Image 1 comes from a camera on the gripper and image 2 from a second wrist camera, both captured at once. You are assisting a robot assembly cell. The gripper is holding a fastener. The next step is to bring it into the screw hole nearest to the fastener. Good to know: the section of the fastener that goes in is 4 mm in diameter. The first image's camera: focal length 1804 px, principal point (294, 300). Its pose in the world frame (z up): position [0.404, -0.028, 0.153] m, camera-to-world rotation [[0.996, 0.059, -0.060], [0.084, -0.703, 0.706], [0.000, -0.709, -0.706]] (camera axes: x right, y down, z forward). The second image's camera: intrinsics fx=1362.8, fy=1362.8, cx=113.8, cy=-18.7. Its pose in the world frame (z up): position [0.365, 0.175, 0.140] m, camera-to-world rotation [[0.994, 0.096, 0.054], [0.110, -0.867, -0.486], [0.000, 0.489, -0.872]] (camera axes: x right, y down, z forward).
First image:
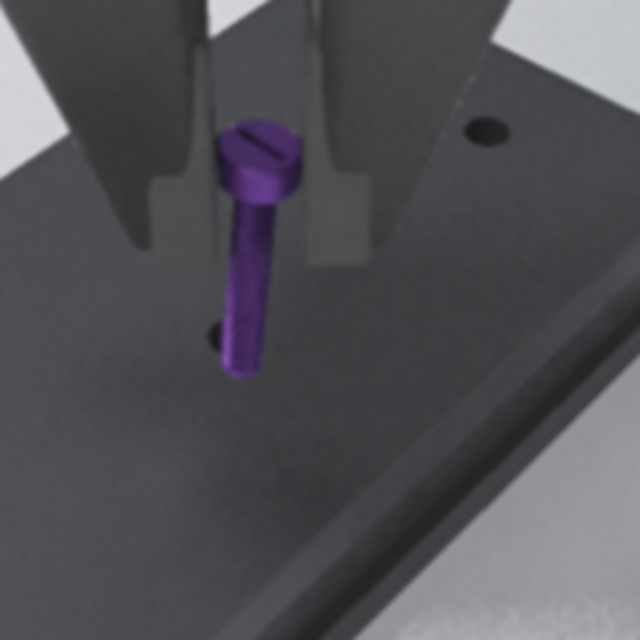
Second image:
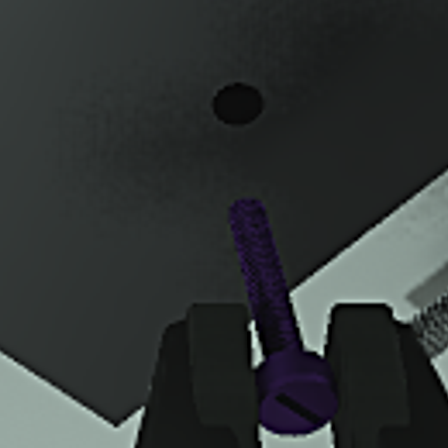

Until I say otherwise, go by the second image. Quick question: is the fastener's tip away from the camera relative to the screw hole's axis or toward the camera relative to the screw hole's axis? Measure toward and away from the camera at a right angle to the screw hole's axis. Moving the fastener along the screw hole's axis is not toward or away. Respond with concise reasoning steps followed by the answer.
The second image: tip at (246, 211), screw hole at (238, 104)
The first image: tip at (240, 363), screw hole at (233, 336)
Let g be the gap along the axis, d the offset away from the second image's camera, and s the offset to the right in the second image
s ≈ -0.6 mm
In the second image it looks 11.0 mm out along the axis: 0.57 g + 0.82 d = 11.0
In the first image it looks -2.6 mm out along the axis: 0.7 g - 0.71 d + 0.09 s = -2.6
Solving: g = 5.8 mm, d = 9.4 mm
=> Away
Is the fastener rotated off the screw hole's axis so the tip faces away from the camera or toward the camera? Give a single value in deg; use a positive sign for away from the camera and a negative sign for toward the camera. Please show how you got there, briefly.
If it were straight, the fastener would be seen about 39° from end-on
It's seen about 40° from end-on
Its back end leans 40 - 39 = 1° away from the camera, so its tip points toward the camera
=> -1
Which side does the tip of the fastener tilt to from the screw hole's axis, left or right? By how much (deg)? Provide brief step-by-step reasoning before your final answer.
Tip at (246, 211)
20 mm back along its center line: (283, 351)
If it were straight, that would be at (265, 351)
The difference has a component of 18.1 px right
At about 11.06 px/mm, that's 18.1 / 11.06 = 1.6 mm
Its back end leans asin(1.6 / 20) = 5° that way, so its tip points left
=> Left, 5°
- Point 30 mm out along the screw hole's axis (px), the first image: (225, 100)
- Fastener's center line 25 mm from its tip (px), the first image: (259, 161)
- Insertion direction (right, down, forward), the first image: [0.00, 0.71, 0.71]
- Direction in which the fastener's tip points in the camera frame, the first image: [-0.08, 0.71, 0.70]
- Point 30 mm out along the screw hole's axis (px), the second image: (266, 305)
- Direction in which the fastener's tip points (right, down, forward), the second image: [-0.08, -0.49, 0.87]
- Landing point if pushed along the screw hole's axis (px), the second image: (241, 176)
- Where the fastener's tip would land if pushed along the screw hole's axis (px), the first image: (242, 405)
